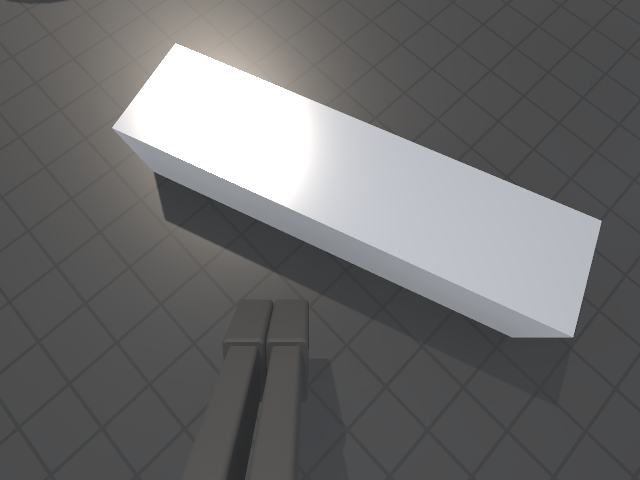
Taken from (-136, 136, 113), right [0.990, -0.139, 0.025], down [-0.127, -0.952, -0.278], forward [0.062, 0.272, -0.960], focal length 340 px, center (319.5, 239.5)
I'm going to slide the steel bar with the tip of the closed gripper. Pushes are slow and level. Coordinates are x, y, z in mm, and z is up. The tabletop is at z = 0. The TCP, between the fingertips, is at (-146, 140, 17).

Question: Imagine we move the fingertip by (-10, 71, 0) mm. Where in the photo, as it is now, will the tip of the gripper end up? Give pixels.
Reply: (222, 112)

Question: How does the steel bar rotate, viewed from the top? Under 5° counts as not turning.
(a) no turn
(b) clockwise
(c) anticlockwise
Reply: b
